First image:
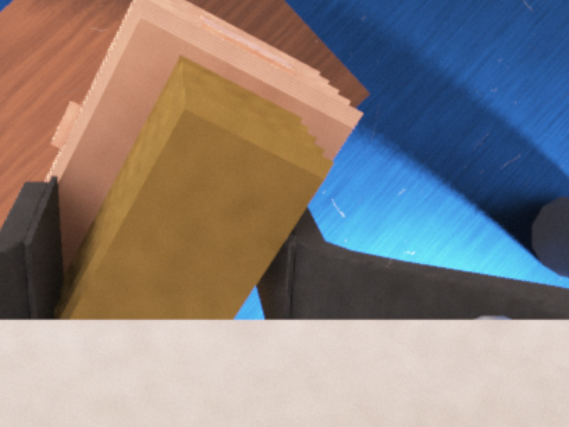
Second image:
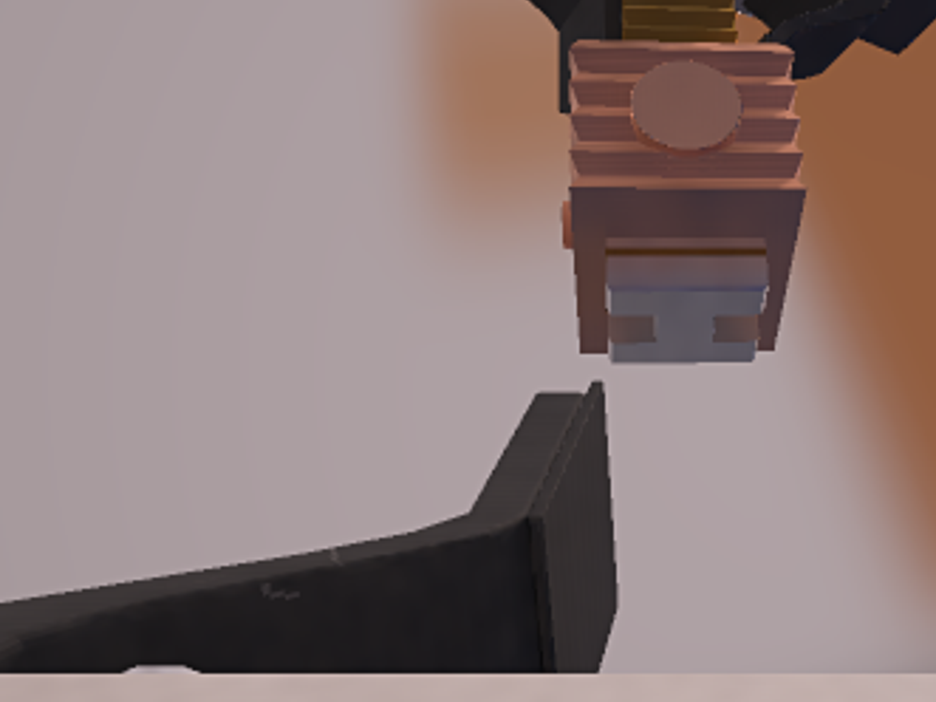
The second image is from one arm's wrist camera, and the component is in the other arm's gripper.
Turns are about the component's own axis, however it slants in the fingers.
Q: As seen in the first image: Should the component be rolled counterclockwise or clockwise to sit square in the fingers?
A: counterclockwise

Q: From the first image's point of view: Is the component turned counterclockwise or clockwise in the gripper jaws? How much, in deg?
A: clockwise, 27 deg

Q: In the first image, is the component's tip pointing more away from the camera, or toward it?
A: away

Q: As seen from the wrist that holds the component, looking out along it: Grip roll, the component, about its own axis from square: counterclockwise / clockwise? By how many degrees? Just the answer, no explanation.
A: clockwise, 27 deg
